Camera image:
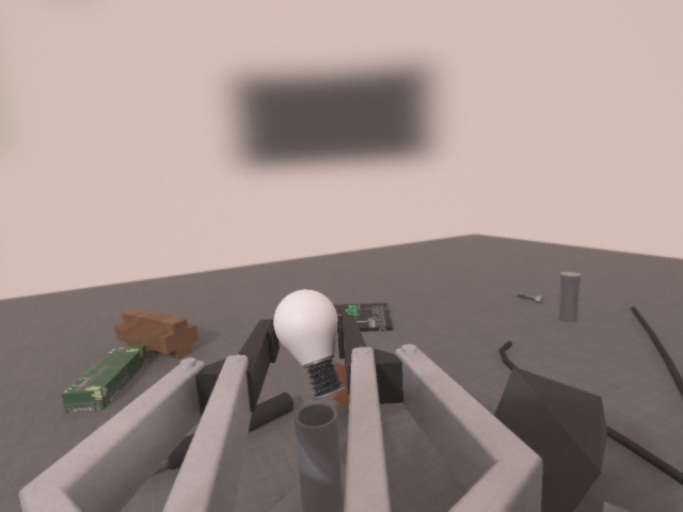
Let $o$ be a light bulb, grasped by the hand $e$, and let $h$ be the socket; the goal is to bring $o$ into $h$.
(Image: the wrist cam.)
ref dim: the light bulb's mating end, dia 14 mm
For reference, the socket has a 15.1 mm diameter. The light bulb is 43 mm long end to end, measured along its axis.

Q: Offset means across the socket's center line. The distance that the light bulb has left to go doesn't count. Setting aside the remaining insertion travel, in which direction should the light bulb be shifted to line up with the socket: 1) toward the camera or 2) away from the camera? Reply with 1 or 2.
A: 2
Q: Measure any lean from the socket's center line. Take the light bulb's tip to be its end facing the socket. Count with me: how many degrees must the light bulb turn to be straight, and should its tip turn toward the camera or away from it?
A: 25 degrees, away from the camera.
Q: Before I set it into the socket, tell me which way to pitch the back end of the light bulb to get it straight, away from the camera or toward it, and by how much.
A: Toward the camera by 25°
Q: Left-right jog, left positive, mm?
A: 6.2 mm
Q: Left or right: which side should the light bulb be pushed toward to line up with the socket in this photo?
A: left
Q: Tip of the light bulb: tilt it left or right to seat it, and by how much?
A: Left by 15°
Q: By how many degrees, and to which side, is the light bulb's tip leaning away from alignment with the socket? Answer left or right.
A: 15 degrees, right
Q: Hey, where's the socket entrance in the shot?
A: (315, 415)
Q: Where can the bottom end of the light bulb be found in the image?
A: (329, 394)
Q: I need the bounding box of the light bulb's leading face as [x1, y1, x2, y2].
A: [313, 388, 345, 400]
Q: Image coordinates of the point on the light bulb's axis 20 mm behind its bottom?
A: (313, 345)
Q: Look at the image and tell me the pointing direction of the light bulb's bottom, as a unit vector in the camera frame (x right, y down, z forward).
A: [0.33, 0.92, -0.23]
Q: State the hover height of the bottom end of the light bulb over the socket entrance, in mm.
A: 11.0
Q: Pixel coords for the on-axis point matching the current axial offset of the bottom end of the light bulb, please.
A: (313, 390)
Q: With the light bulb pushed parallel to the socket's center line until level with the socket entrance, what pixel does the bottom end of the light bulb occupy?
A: (331, 419)
